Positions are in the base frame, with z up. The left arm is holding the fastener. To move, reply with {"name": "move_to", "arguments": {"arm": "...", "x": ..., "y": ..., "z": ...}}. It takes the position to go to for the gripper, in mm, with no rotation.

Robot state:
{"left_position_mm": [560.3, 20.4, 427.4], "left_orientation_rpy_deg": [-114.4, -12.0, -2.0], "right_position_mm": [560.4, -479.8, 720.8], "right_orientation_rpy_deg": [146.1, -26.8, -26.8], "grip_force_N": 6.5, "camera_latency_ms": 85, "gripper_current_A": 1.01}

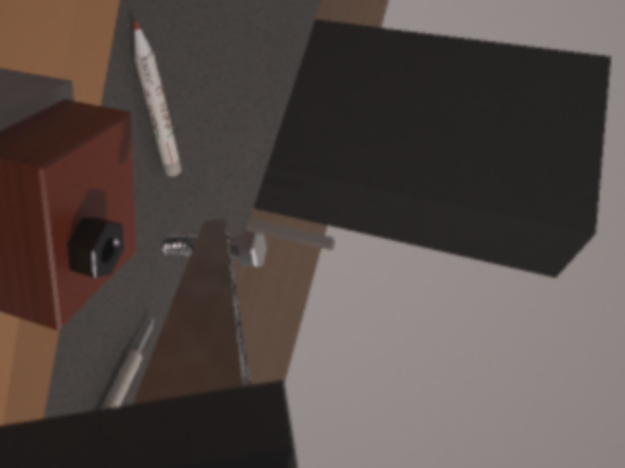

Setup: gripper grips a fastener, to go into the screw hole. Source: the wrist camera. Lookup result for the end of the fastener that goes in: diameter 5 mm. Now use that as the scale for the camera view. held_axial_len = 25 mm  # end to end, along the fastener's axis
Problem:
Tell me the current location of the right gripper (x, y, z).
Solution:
[560.4, -479.8, 720.8]
